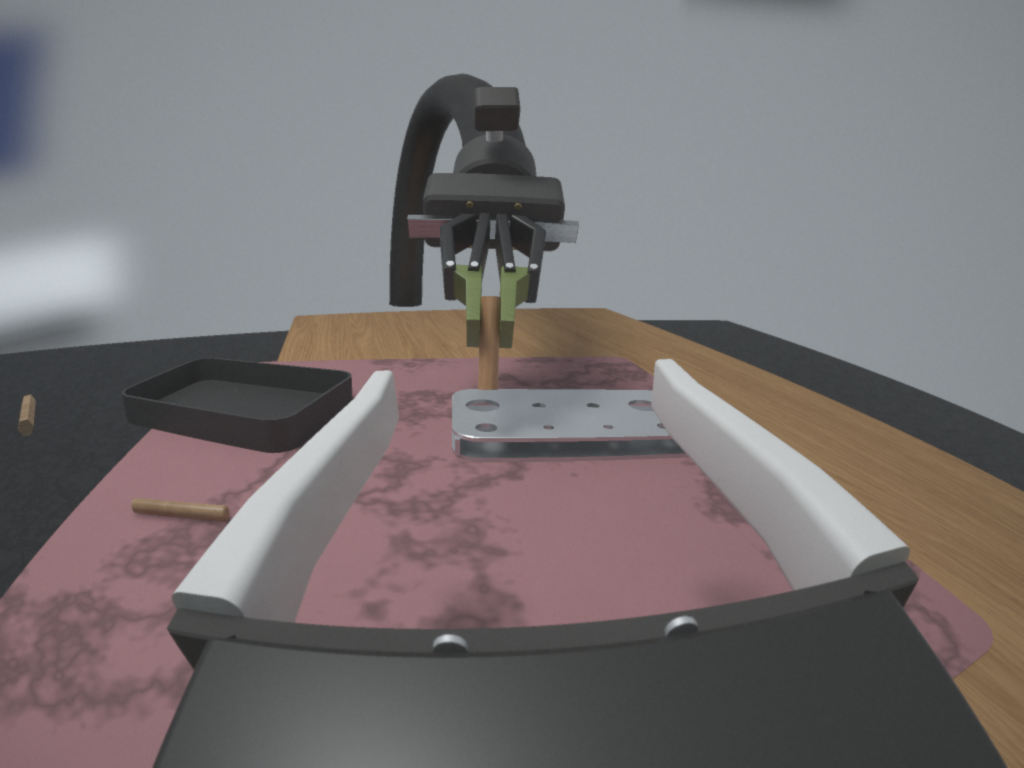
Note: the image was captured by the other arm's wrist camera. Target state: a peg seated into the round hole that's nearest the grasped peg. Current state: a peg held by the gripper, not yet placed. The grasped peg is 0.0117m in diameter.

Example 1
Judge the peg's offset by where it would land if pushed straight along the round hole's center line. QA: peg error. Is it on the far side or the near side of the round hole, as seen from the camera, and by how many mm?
Near side, 8.4 mm
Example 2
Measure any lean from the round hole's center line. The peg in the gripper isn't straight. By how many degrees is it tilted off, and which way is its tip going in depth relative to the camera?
16.2°, tip toward the camera
